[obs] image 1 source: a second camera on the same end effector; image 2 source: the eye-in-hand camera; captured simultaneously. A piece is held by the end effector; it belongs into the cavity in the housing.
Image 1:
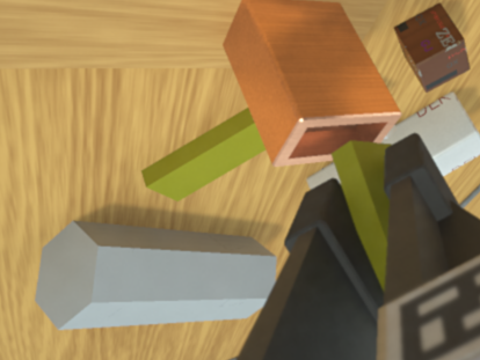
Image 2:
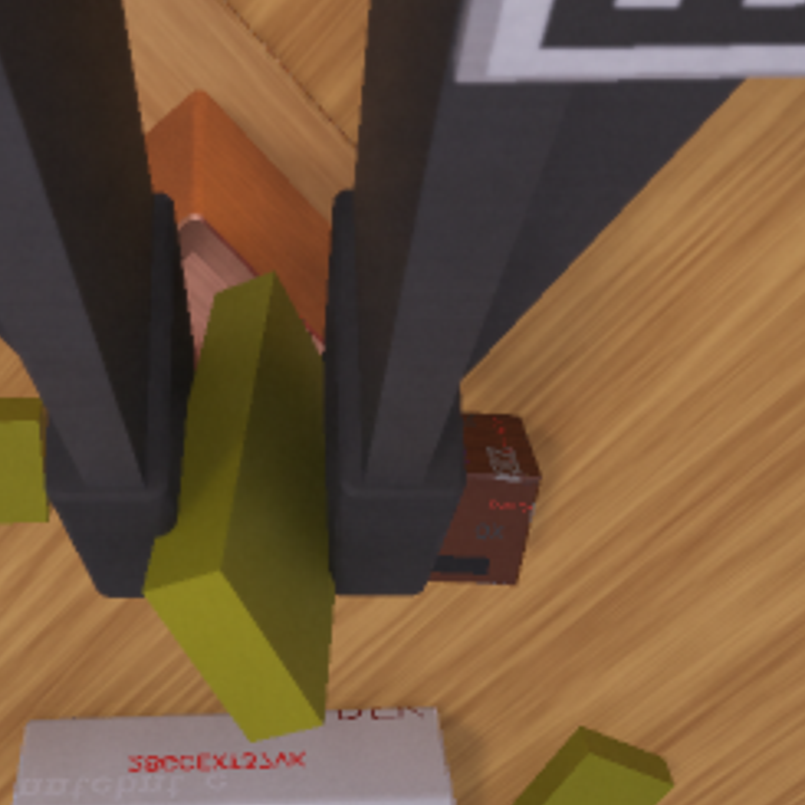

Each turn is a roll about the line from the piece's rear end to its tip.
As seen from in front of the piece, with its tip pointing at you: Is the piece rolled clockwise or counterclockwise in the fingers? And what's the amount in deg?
25 degrees clockwise

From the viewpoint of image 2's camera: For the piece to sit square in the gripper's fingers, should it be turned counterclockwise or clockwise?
Clockwise
